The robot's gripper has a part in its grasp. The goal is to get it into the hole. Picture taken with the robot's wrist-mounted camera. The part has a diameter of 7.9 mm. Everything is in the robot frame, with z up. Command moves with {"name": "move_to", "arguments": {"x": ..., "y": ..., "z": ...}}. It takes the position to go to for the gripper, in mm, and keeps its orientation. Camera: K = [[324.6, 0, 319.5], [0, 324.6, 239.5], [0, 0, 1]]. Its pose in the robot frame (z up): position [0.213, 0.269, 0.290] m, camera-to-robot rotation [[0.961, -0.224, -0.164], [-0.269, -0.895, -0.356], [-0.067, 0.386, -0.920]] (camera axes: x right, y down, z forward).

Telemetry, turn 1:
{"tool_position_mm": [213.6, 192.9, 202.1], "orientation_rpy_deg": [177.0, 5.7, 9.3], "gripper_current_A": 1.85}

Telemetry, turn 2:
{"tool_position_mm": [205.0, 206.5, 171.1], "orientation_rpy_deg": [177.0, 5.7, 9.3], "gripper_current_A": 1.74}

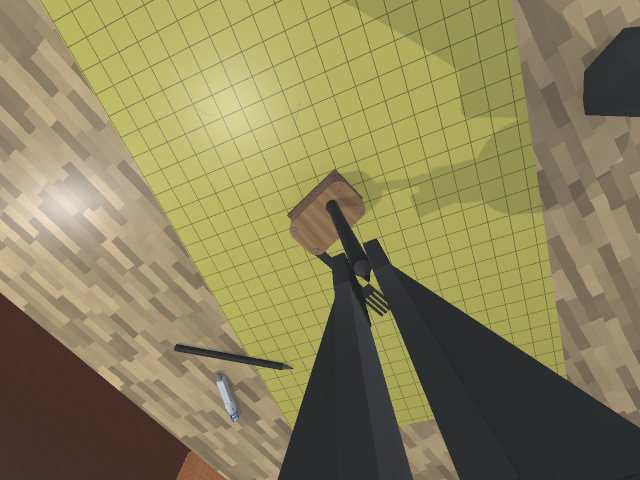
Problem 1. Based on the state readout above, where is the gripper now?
[205.0, 206.5, 171.1]
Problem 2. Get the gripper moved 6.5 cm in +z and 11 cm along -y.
{"name": "move_to", "arguments": {"x": 205.0, "y": 96.5, "z": 236.1}}
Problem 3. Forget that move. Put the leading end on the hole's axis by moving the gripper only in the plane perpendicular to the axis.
{"name": "move_to", "arguments": {"x": 205.5, "y": 204.4, "z": 171.2}}
